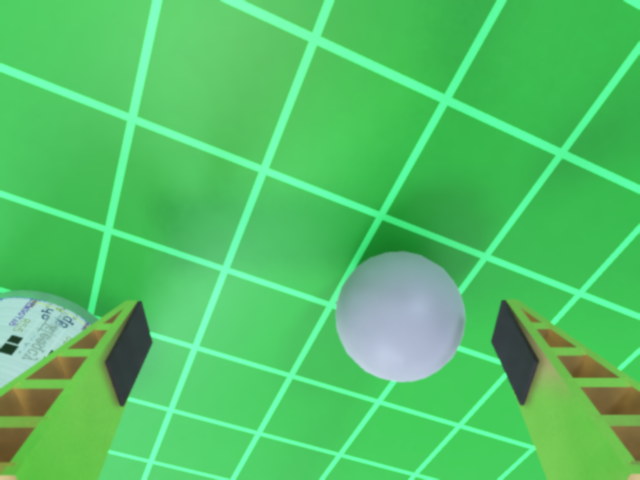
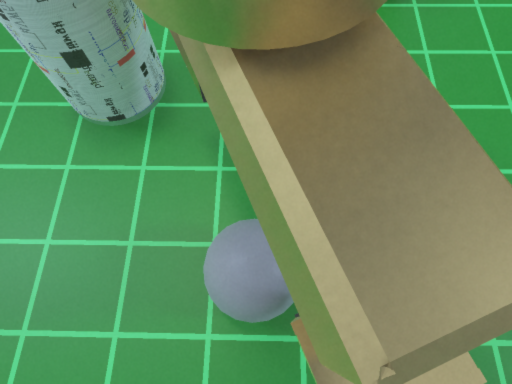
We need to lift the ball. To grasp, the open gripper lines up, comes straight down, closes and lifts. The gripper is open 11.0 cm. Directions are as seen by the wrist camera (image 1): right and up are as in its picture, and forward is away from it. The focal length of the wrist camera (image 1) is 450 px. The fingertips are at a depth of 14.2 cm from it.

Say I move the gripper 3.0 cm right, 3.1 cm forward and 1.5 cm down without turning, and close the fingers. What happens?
It's held firmly, and lifts cleanly.

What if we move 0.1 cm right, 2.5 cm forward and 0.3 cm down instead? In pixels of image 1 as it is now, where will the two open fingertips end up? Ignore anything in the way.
[176, 319] and [473, 318]

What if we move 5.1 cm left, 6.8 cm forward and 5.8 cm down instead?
[95, 419] and [330, 419]

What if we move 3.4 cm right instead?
[256, 322] and [604, 321]

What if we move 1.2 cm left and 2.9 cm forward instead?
[146, 308] and [435, 307]

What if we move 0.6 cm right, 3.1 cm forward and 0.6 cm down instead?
[192, 322] and [478, 321]

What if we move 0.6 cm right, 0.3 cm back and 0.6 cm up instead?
[163, 305] and [519, 304]

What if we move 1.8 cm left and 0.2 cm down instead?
[92, 327] and [439, 326]
